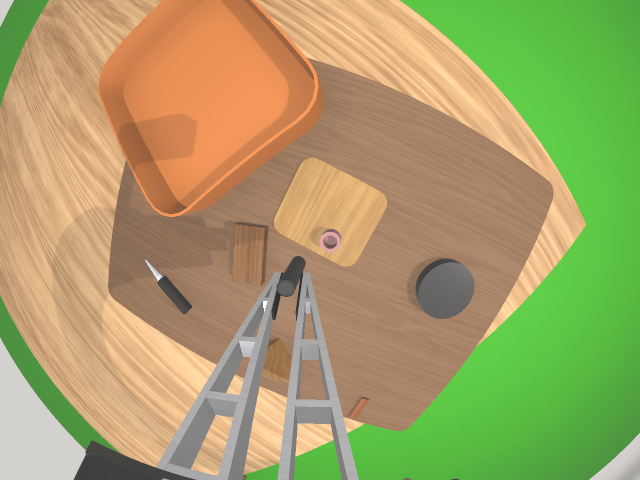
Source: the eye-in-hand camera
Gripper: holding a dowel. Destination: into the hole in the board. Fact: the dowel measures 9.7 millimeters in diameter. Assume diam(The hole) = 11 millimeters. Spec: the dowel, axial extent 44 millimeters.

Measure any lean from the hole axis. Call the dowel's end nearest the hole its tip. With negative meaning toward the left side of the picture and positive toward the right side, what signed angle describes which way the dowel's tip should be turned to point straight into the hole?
+2°
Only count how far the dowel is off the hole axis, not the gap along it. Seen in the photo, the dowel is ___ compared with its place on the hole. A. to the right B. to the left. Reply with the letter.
B
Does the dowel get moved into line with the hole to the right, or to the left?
right
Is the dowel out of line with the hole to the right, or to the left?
left
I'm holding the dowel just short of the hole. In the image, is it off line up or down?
down
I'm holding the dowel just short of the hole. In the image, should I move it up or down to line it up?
up
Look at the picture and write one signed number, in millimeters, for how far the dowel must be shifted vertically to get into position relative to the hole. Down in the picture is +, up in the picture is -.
-3.2 mm
